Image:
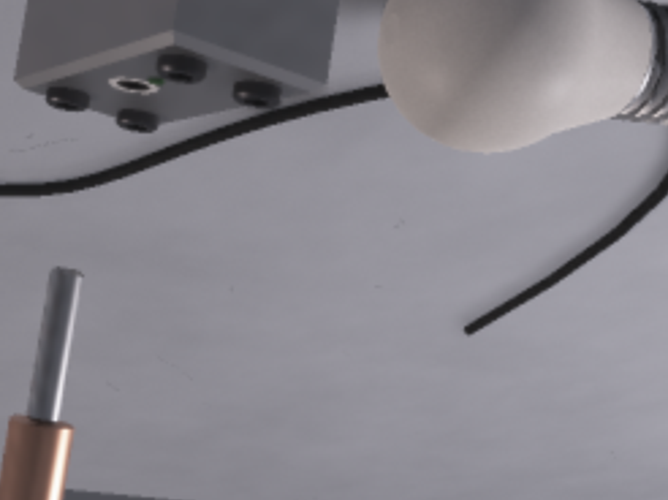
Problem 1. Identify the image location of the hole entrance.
[133, 85]
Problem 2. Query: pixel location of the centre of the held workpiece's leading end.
[67, 268]
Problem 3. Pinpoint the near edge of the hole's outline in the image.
[134, 80]
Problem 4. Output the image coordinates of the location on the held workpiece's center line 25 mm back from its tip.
[32, 481]
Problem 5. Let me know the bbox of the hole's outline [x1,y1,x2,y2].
[116, 80, 150, 90]
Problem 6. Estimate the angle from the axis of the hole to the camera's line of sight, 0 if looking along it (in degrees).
75°
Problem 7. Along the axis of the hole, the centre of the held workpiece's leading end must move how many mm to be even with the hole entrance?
24.2 mm
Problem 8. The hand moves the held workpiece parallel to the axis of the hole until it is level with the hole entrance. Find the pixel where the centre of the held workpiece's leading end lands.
[101, 64]
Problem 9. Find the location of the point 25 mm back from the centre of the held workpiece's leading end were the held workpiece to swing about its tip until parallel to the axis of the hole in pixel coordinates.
[31, 484]
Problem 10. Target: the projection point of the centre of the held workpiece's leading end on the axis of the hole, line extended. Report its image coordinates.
[101, 281]
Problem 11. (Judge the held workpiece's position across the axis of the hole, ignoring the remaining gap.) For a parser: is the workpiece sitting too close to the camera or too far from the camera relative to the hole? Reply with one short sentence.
It is too close to the camera.
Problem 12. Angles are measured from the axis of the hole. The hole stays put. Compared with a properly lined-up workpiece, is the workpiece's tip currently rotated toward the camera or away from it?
The tip is rotated 9° toward the camera.
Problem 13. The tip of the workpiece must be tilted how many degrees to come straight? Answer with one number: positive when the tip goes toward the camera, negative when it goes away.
-9°
